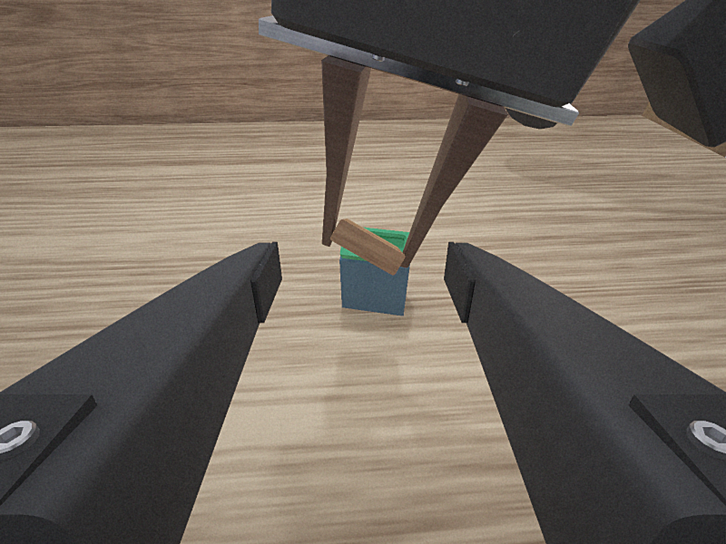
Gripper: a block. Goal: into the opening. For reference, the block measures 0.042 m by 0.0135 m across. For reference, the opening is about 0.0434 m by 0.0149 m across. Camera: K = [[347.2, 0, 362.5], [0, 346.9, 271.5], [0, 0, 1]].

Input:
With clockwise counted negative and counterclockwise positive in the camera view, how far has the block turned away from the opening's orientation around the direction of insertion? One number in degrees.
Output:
-22°
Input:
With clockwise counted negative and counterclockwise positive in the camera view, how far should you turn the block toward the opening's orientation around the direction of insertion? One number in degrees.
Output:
+22°
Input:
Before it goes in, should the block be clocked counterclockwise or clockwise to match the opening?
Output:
counterclockwise
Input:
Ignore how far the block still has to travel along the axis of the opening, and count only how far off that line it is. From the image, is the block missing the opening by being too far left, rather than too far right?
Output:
Yes
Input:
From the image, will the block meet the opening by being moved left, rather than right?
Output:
No
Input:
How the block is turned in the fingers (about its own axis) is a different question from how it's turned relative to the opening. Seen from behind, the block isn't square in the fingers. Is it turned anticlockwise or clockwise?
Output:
clockwise
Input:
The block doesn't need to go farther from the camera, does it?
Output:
Yes, it does.
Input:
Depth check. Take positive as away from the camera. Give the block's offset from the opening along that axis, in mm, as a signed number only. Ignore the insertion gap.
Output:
-5
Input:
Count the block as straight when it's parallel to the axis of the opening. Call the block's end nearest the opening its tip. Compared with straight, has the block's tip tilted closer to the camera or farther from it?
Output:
Farther from the camera.
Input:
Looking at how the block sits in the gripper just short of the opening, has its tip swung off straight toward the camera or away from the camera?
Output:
Its tip has swung 21° away from the camera.
